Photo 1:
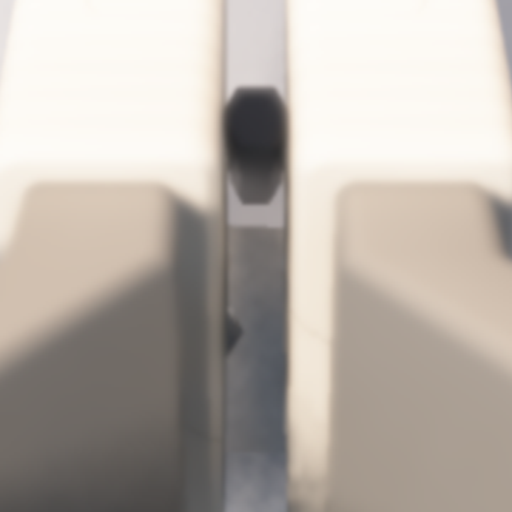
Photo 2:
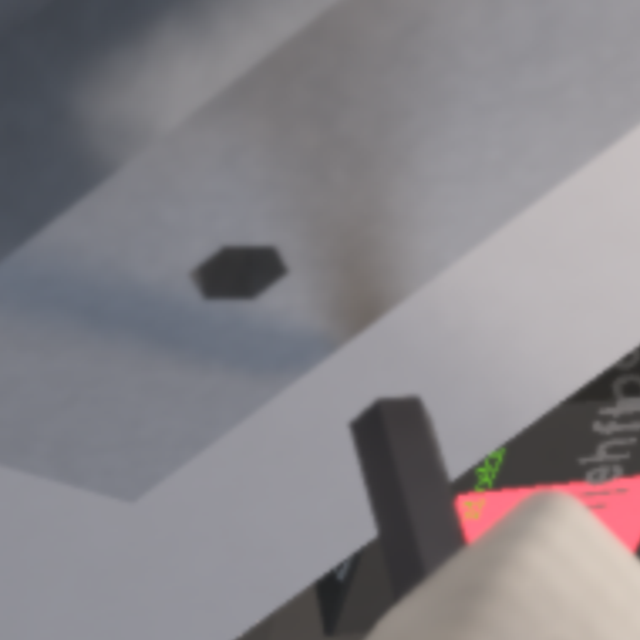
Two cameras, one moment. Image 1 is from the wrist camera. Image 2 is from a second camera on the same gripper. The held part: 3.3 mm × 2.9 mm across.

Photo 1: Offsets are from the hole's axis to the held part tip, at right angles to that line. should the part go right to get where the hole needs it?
no
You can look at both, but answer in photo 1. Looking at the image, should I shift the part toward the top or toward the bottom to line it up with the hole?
Shift it toward the bottom of the image.
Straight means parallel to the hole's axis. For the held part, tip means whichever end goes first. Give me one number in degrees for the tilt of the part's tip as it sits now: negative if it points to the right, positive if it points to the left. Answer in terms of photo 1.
-4°
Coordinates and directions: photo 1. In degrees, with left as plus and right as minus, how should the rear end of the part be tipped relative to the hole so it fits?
-4°
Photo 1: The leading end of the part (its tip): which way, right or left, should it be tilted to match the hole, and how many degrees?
Left, 4°
